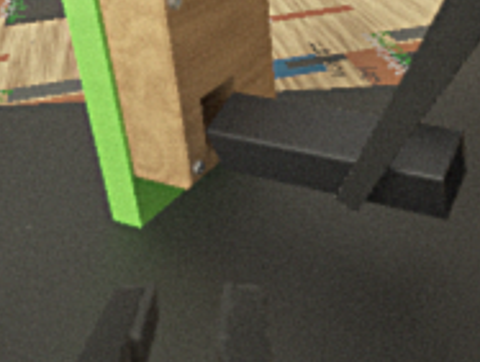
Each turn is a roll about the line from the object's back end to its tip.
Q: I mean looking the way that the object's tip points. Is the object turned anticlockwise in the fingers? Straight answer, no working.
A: yes
